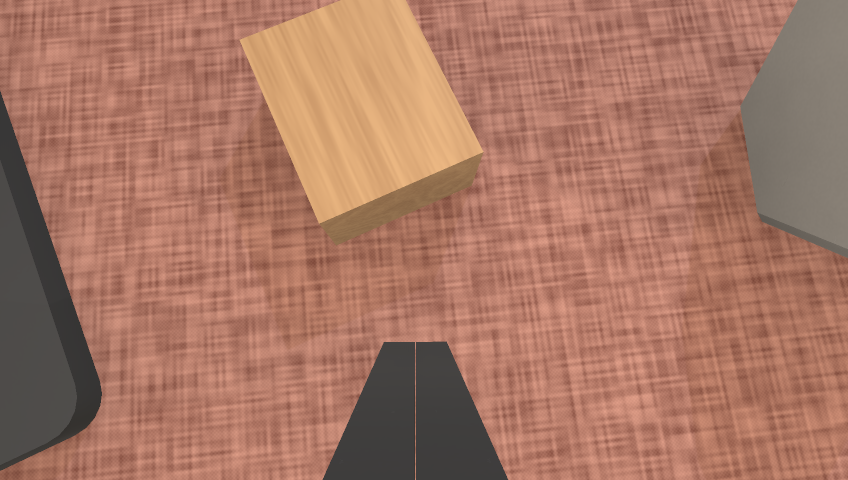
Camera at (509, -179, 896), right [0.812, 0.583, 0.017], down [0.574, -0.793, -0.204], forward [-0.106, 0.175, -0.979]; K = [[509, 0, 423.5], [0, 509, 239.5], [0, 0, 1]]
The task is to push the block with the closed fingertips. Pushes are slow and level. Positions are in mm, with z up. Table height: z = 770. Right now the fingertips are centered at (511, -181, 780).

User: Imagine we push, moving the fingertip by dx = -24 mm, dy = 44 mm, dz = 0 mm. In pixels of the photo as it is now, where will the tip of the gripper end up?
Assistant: (440, 148)

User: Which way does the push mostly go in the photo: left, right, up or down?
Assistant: up

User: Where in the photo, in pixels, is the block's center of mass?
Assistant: (364, 118)

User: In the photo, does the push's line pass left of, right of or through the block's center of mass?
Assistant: Right of it

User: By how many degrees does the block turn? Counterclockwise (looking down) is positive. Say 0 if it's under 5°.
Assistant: 20

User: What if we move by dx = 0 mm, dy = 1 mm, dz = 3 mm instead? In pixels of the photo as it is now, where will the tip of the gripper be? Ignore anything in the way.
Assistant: (417, 354)

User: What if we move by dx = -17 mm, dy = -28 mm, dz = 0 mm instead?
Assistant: (276, 416)

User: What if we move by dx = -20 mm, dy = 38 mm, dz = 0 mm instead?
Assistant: (442, 176)
